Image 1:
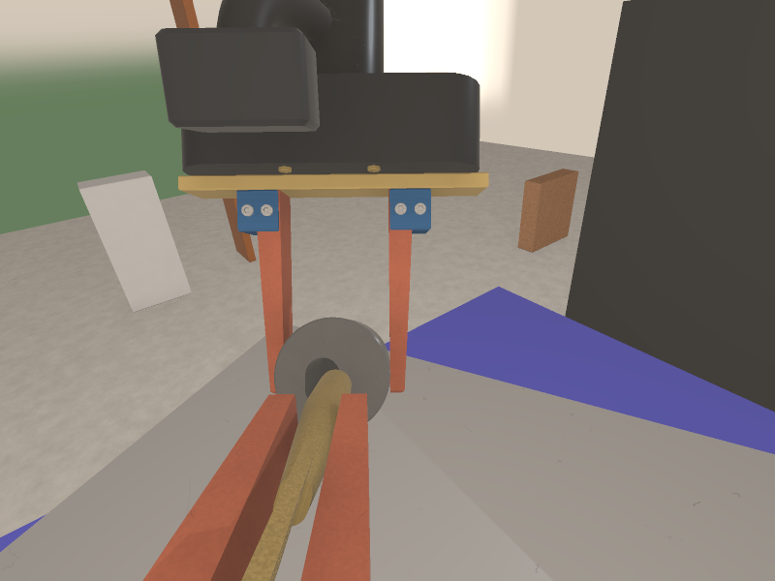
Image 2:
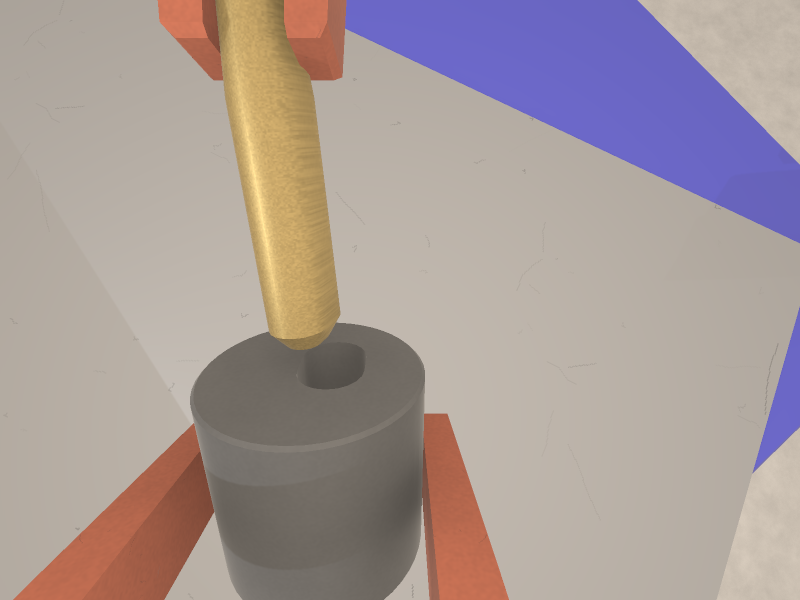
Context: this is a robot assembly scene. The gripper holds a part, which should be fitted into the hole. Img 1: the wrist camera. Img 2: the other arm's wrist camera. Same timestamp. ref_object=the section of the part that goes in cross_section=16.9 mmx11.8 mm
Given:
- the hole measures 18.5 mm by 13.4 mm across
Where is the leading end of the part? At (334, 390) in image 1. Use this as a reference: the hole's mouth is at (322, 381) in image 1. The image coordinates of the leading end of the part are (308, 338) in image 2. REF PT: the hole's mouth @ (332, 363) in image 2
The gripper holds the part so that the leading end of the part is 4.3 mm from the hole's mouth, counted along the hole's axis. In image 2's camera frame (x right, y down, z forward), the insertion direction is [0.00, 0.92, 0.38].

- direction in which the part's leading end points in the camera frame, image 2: [0.06, 0.94, 0.35]
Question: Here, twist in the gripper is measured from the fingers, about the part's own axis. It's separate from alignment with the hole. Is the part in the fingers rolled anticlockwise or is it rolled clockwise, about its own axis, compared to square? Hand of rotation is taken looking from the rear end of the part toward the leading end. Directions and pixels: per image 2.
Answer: clockwise
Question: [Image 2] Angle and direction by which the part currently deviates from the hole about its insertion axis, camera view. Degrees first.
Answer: 18° clockwise
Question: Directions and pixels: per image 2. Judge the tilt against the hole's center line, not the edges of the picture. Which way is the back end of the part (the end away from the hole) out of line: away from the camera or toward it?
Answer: Away from the camera
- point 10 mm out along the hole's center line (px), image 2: (329, 319)
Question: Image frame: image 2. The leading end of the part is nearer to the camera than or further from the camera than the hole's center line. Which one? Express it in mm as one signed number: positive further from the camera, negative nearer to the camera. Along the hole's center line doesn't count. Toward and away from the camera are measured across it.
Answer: 3.7
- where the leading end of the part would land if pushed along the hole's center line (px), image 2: (310, 356)
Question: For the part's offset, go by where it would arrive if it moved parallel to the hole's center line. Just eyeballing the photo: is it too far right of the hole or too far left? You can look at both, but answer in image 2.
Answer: It's too far left.
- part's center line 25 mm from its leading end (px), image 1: (328, 405)
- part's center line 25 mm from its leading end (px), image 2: (290, 217)
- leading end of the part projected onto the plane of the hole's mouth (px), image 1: (335, 388)
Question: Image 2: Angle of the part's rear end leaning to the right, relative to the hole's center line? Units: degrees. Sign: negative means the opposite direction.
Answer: -3
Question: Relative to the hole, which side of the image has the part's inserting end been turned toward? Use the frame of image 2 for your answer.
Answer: Right
